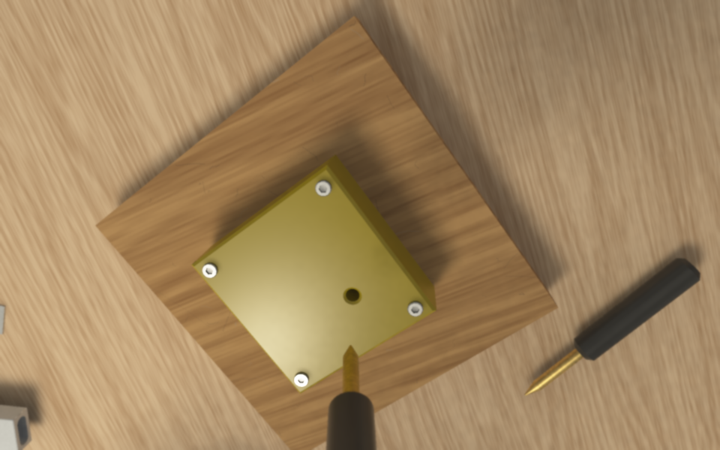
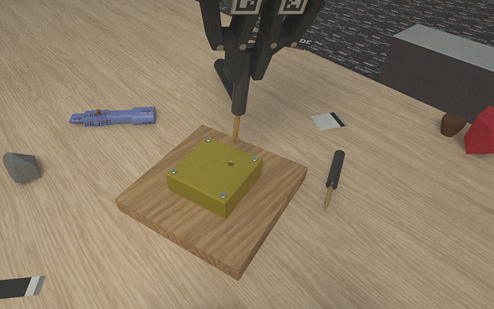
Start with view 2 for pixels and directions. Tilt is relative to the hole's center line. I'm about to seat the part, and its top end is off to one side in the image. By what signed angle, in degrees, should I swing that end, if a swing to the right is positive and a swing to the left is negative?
-6.2°

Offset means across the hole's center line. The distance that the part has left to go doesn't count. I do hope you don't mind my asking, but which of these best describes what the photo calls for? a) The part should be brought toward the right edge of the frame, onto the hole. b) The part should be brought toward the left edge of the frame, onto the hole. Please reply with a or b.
b

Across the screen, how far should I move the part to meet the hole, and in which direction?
3.6 mm to the left

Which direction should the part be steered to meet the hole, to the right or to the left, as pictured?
It should be steered to the left.

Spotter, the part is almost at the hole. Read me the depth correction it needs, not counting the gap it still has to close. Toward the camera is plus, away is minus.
-3.3 mm

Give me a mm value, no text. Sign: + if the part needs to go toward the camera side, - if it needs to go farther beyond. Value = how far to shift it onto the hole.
-3.3

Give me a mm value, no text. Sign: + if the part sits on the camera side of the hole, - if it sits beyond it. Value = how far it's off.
3.3

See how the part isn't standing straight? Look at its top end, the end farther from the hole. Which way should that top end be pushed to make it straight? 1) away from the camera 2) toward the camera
2
